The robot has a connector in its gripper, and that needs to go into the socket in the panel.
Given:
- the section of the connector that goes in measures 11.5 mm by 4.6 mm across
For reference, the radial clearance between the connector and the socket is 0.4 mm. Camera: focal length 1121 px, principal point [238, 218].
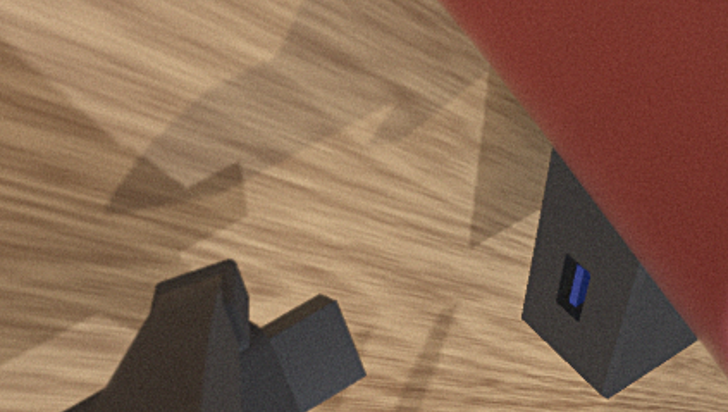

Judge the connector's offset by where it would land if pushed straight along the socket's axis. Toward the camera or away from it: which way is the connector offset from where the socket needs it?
Toward
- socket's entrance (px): [572, 288]
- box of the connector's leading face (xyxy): [321, 292, 367, 375]

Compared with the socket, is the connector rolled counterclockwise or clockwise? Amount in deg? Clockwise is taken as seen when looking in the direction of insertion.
counterclockwise, 33°

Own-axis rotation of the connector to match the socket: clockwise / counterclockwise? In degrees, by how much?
clockwise, 33°

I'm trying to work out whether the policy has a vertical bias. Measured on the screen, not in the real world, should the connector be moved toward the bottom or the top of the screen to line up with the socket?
Bottom

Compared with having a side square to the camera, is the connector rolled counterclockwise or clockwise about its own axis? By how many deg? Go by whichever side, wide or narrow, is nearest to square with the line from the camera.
clockwise, 26°
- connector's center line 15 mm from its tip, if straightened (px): [247, 389]
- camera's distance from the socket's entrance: 18.3 cm
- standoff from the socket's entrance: 43 mm

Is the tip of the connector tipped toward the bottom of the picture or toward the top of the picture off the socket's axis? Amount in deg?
up, 1°
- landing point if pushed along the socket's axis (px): [590, 192]
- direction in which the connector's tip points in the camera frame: [0.84, -0.45, 0.29]
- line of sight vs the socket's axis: 59°
